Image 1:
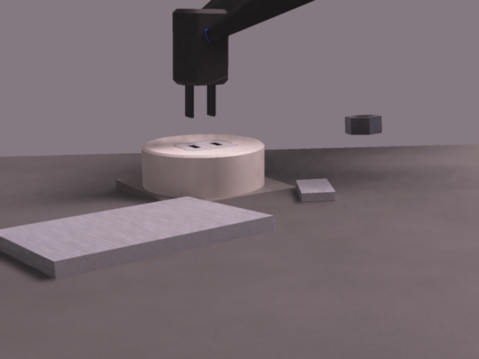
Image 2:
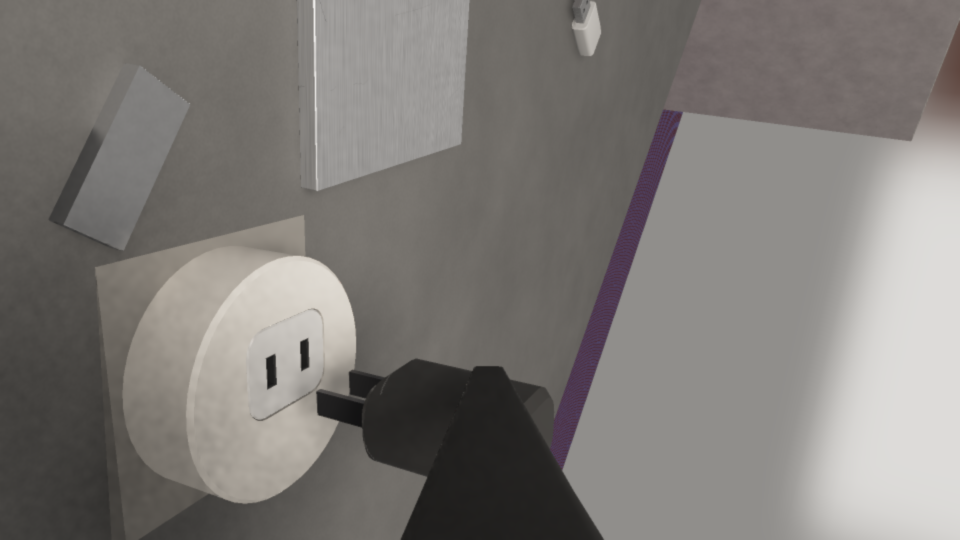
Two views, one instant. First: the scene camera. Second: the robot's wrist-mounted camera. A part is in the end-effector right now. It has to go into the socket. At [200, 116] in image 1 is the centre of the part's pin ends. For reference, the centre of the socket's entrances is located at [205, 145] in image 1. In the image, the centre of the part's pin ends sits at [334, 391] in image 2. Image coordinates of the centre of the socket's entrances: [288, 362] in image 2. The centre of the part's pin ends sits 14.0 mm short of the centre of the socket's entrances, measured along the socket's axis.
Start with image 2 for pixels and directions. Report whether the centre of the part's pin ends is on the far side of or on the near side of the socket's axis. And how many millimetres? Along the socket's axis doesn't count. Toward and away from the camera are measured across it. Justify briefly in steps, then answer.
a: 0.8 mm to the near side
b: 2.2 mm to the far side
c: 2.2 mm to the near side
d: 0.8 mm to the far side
Image 2: tip at [334, 391], socket at [288, 362]
Image 1: tip at [200, 116], socket at [205, 145]
Let g be the gap along the axis, d the offset away from image 2's camera, and s the offset downward in image 2
s ≈ 4.0 mm
In image 2 it looks 12.5 mm out along the axis: 0.8 g + 0.6 d - 0.01 s = 12.5
In image 1 it looks -2.2 mm across the axis (right is positive): -1.0 d - 0.01 s = -2.2
Solving: g = 14.1 mm, d = 2.2 mm
=> b
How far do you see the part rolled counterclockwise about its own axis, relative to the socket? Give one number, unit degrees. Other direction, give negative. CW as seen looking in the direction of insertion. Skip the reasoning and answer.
1
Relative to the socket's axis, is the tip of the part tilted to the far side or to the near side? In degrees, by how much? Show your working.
If it were straight, the part would be seen about 57° from end-on
It's seen about 55° from end-on
Its rear end leans 57 - 55 = 2° to the near side, so its tip points to the far side
=> 2° to the far side
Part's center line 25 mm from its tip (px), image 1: [200, 67]
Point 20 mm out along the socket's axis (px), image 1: [204, 105]
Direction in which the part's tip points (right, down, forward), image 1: [-0.01, 0.98, 0.22]
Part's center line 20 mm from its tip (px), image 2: [403, 409]
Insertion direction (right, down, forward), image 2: [-0.90, -0.14, 0.41]
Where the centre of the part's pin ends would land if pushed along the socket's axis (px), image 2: [289, 379]
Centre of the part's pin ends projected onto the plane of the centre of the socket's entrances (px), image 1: [201, 144]
